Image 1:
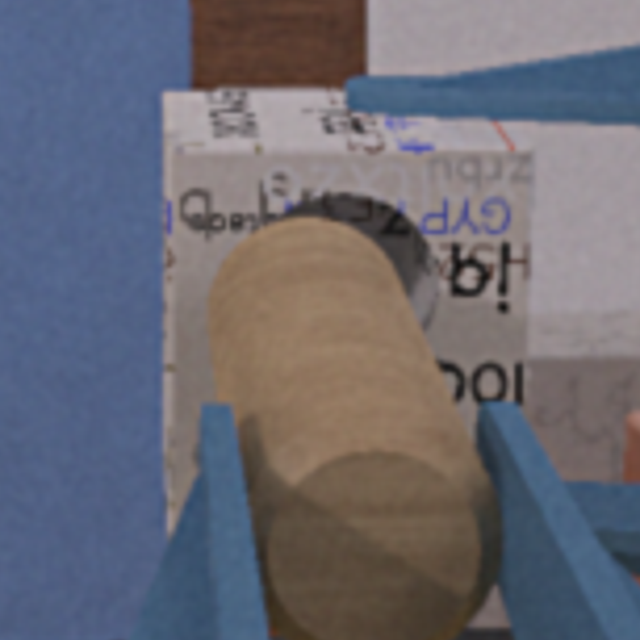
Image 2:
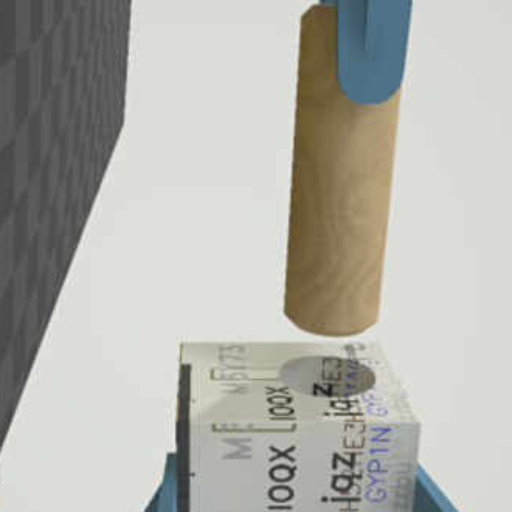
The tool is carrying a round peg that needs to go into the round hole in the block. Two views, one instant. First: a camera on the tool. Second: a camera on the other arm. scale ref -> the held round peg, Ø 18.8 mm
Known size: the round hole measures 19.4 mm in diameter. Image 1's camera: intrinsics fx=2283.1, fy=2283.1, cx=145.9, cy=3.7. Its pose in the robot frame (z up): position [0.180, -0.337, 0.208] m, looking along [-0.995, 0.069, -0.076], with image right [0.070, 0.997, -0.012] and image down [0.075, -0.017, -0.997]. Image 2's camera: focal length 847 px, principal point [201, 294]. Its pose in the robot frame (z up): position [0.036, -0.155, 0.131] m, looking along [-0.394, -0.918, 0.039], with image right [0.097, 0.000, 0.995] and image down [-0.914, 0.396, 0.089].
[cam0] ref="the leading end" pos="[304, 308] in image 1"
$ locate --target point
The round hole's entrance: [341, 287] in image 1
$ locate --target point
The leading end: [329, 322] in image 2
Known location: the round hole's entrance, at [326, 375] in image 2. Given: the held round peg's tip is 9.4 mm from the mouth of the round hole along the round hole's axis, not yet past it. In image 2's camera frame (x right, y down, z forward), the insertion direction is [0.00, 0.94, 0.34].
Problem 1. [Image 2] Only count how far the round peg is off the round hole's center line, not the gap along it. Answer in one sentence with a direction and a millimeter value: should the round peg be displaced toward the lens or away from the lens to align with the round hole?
It should be displaced 5 mm toward the lens.
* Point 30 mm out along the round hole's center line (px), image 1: [374, 389]
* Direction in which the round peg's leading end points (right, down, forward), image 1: [-0.01, -0.15, 0.99]
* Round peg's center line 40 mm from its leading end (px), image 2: [346, 119]
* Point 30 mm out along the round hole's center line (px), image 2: [334, 229]
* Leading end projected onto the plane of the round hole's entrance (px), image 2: [327, 366]
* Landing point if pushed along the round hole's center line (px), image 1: [296, 279]
